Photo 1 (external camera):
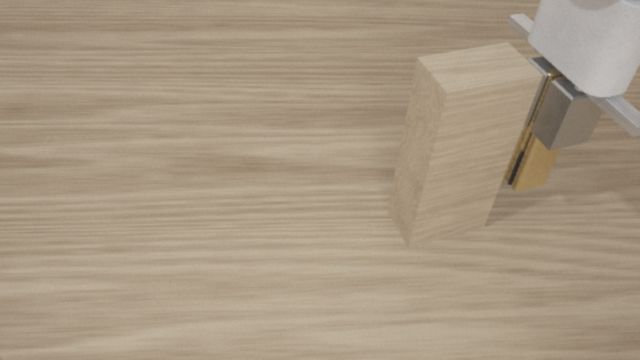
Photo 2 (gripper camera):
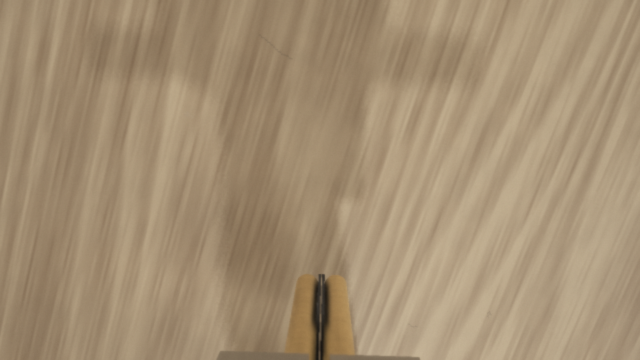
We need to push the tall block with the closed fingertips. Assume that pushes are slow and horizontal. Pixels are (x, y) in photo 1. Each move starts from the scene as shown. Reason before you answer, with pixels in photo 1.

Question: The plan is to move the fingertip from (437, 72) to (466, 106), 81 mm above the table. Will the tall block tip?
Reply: Center of mass: (454, 152)
The push is 81 mm up, and the edge of the base is 14 mm past the center of mass.
Tipping takes table friction over about 0.2, and most tables have more.
Answer: Yes

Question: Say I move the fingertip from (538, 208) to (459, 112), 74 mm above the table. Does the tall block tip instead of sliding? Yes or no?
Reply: Center of mass: (454, 152)
The push is 74 mm up, and the edge of the base is 14 mm past the center of mass.
Tipping takes table friction over about 0.2, and most tables have more.
Answer: Yes
